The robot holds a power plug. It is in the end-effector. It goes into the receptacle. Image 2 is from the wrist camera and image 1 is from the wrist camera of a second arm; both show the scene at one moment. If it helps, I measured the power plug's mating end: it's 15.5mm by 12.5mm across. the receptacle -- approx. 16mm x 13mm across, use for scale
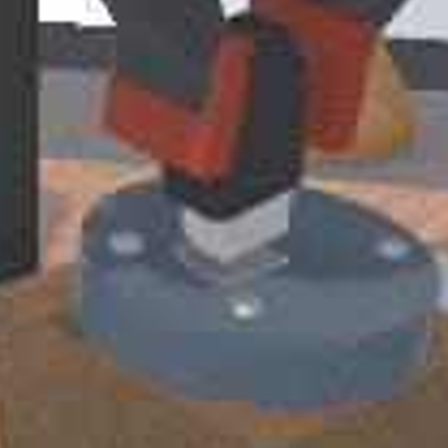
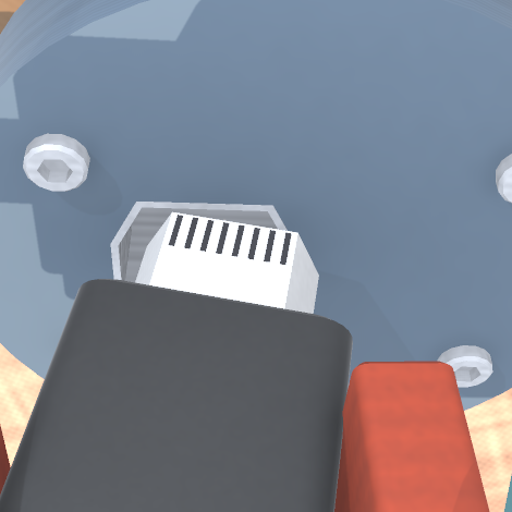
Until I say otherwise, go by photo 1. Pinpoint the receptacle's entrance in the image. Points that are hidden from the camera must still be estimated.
(227, 256)

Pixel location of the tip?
(231, 233)

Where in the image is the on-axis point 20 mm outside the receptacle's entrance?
(243, 149)

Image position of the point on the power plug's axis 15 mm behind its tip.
(234, 157)

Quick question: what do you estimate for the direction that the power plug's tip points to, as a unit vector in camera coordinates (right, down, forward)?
[0.02, 0.87, 0.49]

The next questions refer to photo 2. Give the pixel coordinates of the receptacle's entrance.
(204, 257)

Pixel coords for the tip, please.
(231, 267)

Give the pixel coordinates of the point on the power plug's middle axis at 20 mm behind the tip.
(184, 467)

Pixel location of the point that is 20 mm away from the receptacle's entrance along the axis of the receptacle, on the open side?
(194, 449)

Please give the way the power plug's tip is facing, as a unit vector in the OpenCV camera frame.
[0.20, -0.69, 0.70]

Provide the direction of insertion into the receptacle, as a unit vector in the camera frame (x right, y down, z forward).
[0.04, -0.70, 0.71]

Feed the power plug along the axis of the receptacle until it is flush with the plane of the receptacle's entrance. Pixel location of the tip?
(232, 243)

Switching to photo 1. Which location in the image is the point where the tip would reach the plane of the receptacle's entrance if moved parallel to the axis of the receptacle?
(228, 248)

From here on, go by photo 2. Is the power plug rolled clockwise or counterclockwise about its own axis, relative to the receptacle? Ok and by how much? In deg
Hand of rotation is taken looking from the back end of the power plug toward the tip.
Clockwise, 1 degree

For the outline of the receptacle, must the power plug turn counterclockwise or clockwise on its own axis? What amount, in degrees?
Counterclockwise, 1 degree

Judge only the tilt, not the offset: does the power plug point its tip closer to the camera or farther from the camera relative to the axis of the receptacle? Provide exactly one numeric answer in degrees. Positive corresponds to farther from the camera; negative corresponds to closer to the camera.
0

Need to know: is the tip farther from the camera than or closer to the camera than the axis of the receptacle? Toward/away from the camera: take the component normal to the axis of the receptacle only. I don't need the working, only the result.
Closer

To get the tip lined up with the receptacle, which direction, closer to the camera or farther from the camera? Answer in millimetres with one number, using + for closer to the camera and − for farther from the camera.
-2.1

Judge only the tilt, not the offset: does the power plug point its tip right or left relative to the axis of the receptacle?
Right

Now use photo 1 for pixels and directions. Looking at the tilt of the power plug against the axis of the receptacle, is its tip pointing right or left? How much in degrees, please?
Right, 6 degrees

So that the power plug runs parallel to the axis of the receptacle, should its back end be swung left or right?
Right
